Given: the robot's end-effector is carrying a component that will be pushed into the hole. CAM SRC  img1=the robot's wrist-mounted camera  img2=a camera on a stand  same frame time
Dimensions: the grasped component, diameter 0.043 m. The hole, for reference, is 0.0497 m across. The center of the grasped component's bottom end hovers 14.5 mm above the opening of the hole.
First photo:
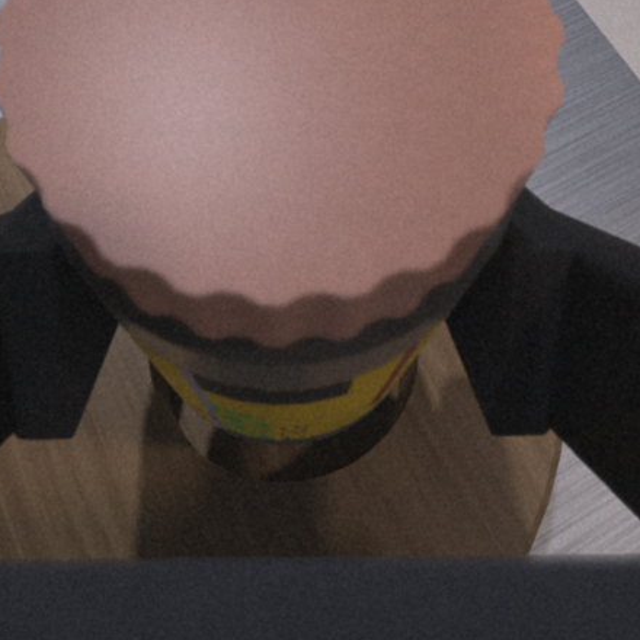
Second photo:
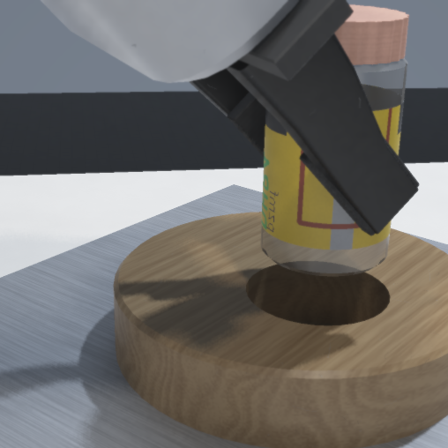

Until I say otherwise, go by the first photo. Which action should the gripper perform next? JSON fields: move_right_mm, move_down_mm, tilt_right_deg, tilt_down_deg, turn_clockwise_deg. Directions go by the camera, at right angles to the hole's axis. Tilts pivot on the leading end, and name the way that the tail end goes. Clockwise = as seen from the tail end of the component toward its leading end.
{"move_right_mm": 0.1, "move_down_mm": 1.2, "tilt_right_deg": 0, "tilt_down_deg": 0, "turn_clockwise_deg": 0}

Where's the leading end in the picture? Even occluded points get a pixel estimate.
(283, 312)

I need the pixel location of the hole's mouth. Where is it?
(283, 339)

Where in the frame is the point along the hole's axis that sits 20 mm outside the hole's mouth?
(283, 310)

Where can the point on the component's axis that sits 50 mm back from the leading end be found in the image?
(281, 191)

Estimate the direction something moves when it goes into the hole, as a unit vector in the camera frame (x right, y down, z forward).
[-0.01, 0.37, 0.93]

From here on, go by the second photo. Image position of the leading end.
(323, 251)

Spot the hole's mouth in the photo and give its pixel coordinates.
(317, 290)

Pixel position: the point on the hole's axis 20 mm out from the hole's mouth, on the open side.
(321, 237)

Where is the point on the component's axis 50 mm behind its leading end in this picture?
(333, 106)

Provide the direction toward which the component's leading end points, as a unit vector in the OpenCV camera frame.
[-0.03, 0.92, 0.38]

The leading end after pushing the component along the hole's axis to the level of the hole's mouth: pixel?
(320, 290)

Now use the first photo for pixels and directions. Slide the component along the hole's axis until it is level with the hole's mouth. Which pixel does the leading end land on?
(283, 332)
